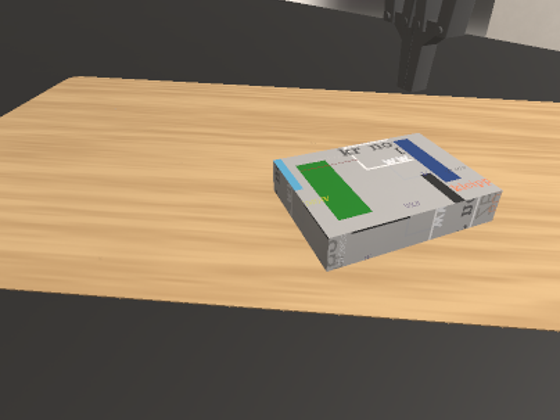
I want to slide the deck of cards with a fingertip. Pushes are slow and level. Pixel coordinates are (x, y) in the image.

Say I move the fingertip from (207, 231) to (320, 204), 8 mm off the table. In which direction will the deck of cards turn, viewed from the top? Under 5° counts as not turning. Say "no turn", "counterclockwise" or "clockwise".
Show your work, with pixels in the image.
In the image, it goes mostly right.
The center of mass is at (380, 190).
The push's line passes through the center of mass.
Pushing right, through the center of mass, slides it with almost no turn.
Answer: no turn
